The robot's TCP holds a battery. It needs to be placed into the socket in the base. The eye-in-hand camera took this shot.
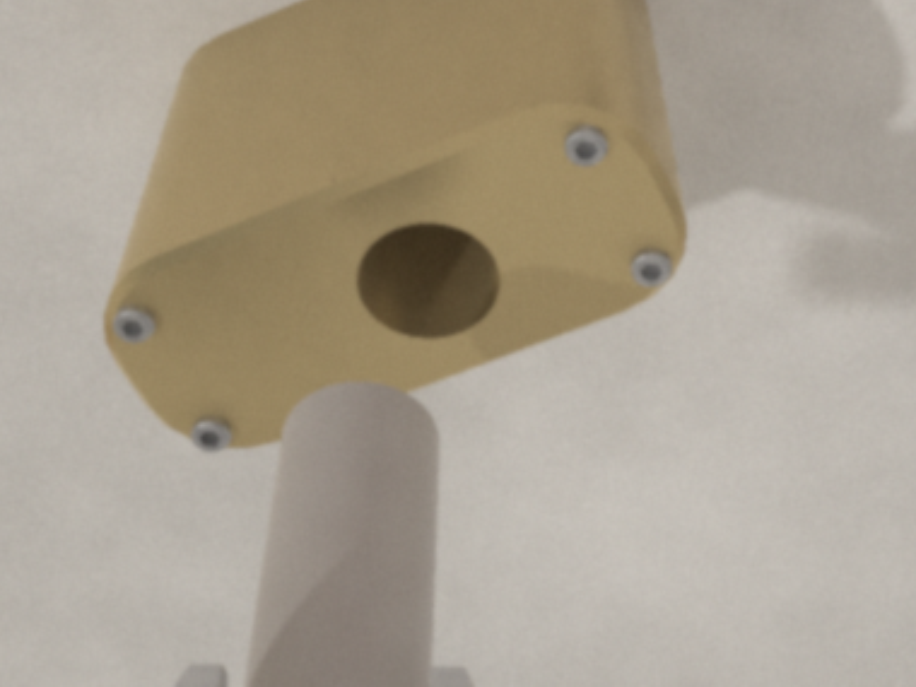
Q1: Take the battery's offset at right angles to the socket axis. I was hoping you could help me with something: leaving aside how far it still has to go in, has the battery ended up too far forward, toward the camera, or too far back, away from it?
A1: back

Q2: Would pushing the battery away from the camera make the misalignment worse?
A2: Yes

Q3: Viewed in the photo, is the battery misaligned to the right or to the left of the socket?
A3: Left

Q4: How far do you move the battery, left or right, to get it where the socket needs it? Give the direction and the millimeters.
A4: 5.3 mm right
